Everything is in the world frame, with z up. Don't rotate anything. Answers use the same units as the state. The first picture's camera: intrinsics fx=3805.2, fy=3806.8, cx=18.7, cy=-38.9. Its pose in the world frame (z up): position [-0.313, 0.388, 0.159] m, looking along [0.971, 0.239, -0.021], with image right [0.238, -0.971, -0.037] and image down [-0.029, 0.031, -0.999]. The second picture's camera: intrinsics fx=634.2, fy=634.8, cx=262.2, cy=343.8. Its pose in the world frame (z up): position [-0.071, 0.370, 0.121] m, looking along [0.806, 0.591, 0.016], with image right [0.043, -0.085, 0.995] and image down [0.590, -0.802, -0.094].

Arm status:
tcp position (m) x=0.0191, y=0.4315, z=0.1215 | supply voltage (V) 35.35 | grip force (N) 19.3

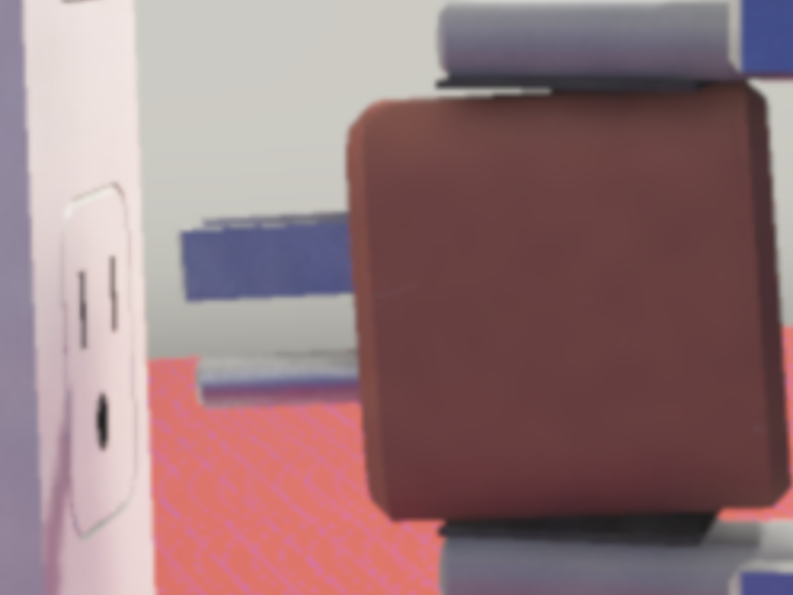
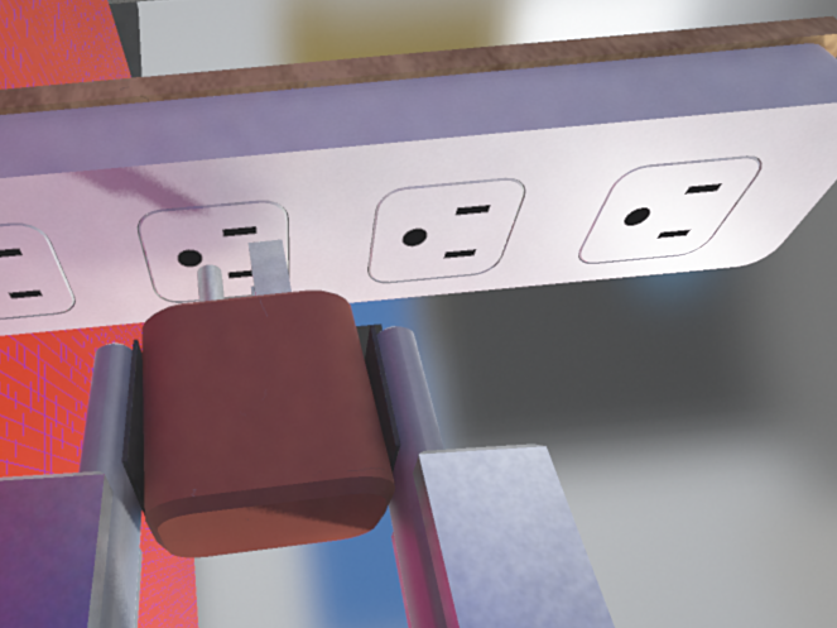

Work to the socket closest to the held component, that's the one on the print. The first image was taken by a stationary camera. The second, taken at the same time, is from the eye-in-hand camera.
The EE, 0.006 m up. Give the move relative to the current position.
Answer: x=0.0000, y=0.0000, z=0.0060
